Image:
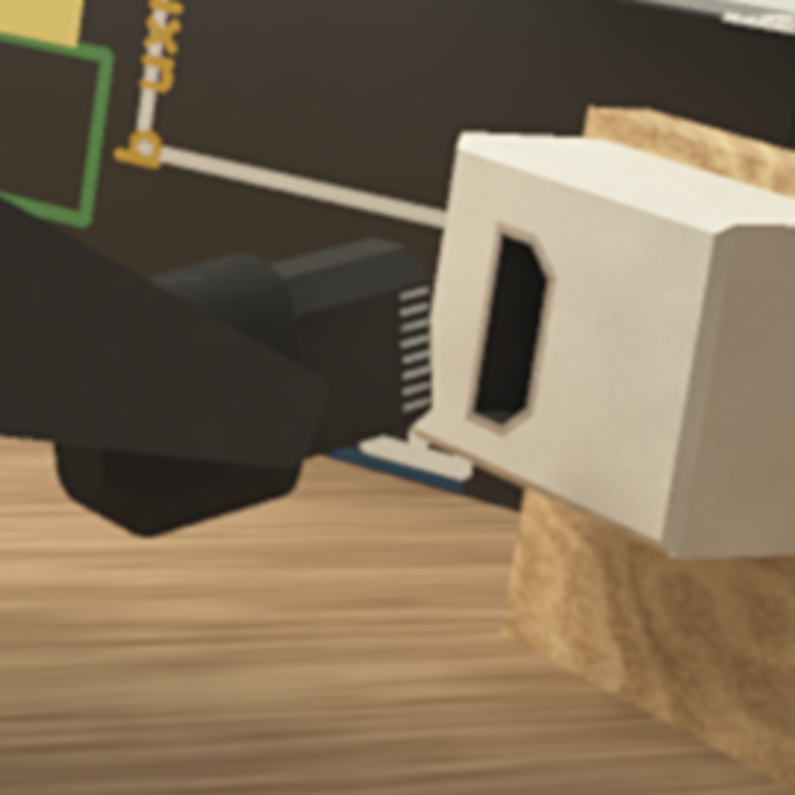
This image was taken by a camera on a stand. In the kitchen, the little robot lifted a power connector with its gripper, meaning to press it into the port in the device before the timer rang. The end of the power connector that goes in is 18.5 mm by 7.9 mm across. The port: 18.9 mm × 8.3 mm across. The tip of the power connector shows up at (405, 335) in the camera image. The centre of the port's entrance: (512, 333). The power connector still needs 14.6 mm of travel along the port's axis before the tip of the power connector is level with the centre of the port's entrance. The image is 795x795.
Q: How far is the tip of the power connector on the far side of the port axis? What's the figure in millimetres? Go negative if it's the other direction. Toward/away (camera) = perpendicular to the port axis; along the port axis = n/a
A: -2
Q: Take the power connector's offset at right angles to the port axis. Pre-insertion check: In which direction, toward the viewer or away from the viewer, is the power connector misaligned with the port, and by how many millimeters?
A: Toward the viewer, 2 mm
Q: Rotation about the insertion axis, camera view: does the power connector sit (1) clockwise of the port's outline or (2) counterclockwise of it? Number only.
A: 2
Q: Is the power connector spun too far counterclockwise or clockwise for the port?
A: Counterclockwise
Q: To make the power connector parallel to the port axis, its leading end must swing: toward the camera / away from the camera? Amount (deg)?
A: toward, 4 deg
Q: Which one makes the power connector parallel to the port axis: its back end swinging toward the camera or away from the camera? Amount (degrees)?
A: away, 4 deg
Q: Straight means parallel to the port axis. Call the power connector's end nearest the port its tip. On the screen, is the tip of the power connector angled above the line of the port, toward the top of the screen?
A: Yes
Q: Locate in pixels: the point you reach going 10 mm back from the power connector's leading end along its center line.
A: (327, 357)
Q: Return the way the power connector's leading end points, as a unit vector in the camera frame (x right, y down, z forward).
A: [0.83, -0.19, 0.53]
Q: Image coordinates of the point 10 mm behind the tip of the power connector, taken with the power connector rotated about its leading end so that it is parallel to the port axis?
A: (321, 335)
